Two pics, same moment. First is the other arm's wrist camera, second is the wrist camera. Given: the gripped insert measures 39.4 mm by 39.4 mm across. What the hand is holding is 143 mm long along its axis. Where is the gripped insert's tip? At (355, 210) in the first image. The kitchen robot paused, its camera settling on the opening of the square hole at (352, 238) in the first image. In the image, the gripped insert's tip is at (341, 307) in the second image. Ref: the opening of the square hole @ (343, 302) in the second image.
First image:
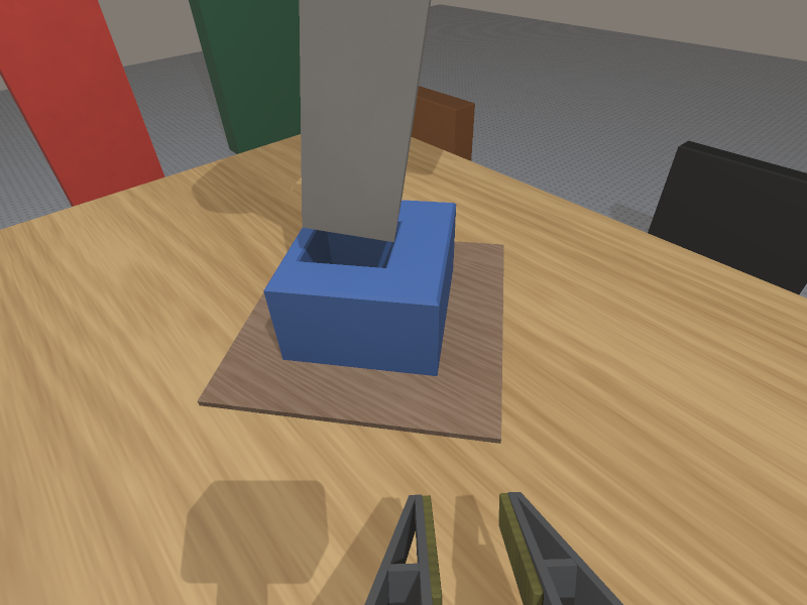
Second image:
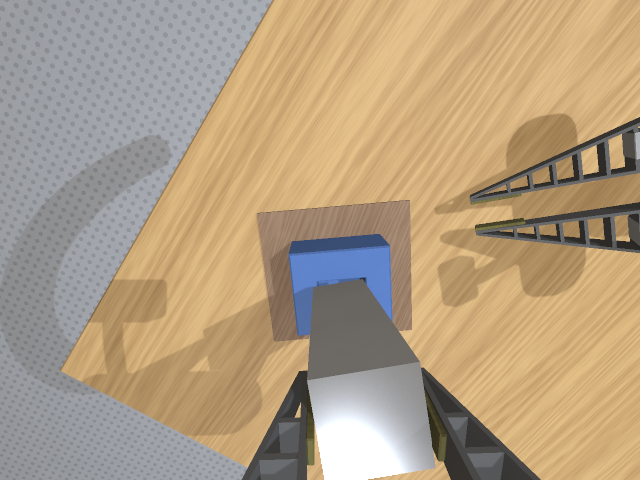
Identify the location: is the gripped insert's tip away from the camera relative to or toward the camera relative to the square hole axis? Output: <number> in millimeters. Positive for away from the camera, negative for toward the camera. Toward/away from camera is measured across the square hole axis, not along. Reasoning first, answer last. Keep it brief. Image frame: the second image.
The second image: tip at (341, 307), square hole at (343, 302)
The first image: tip at (355, 210), square hole at (352, 238)
Let g be the gap along the axis, d the offset away from the second image's camera, and s the offset to the right in the second image
s ≈ -1.7 mm
In the second image it looks 3.7 mm out along the axis: 0.43 g + 0.9 d + 0.01 s = 3.7
In the first image it looks 12.4 mm out along the axis: 0.84 g + 0.11 d - 0.53 s = 12.4
Solving: g = 14.0 mm, d = -2.6 mm
Answer: -2.6
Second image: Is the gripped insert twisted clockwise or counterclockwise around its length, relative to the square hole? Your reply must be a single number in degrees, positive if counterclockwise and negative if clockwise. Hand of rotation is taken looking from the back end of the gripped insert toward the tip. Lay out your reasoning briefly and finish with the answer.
Across its tip, its midline runs from (317, 311) to (366, 303)
Matched to the square hole, that would run from (317, 309) to (366, 305)
So it's rolled about 5° counterclockwise
Answer: 5
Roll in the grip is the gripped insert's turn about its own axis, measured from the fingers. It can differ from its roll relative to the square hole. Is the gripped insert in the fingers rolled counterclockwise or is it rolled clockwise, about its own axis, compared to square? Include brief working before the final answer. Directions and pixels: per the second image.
Across its tip, its midline runs from (317, 311) to (366, 303)
Square in the fingers, that would run from (316, 307) to (366, 306)
So it's rolled about 8° counterclockwise
Answer: Counterclockwise
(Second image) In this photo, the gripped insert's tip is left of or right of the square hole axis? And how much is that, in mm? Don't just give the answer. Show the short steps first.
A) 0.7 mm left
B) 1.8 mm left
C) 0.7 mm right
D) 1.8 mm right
Tip at (341, 307), square hole at (343, 302)
Gap along the axis ≈ 14.0 mm
Pushed straight in, it lands at (340, 299)
Its miss has a component of 2.1 px left
Scale that way ≈ 1.2 px/mm
Offset = 2.1 / 1.2 = 1.8 mm
Answer: B
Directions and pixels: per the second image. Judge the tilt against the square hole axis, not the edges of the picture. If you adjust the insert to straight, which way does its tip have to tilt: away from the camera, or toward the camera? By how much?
Toward the camera, 9 degrees
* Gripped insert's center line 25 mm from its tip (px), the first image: (359, 159)
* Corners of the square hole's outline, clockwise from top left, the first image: (324, 214), (401, 219), (385, 266), (298, 260)
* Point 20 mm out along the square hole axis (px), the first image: (348, 200)
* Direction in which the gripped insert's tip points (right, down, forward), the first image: [-0.13, 0.73, 0.67]
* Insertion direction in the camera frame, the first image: [0.03, 0.76, 0.65]
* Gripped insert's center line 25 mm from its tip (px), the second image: (344, 317)
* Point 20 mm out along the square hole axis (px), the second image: (345, 313)
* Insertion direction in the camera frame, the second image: [-0.02, -0.24, 0.97]
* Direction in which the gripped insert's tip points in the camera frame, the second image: [-0.01, -0.08, 1.00]
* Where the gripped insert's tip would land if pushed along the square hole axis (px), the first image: (358, 236)
